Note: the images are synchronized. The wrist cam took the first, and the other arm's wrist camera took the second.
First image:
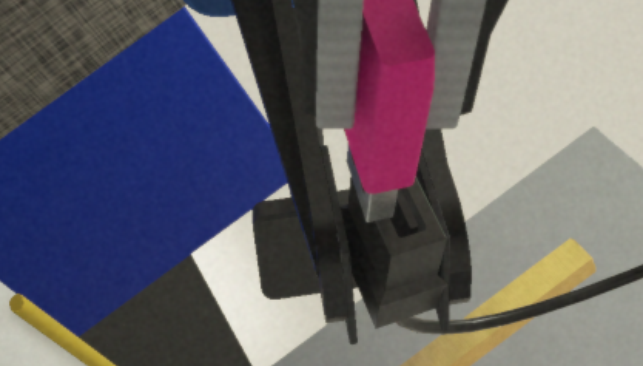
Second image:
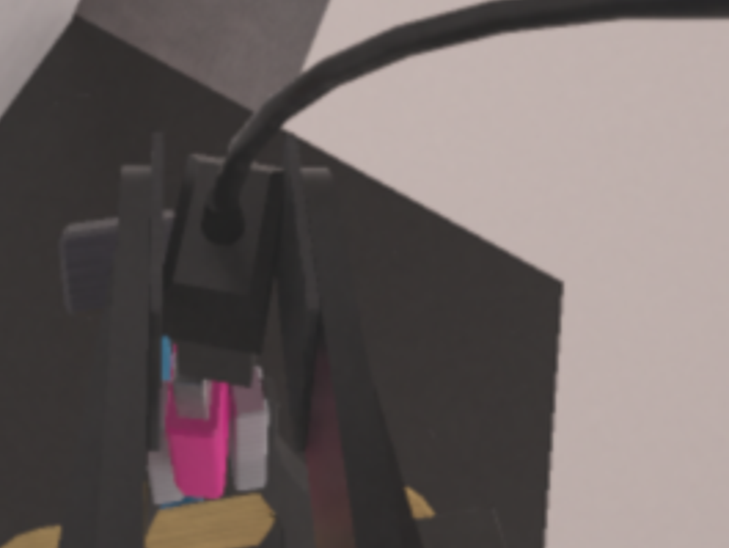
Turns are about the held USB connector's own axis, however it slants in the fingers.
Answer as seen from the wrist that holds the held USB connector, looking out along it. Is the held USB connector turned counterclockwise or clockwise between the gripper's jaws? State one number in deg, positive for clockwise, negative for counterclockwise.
-14

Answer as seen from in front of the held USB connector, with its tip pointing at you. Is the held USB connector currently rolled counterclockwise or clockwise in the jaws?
clockwise
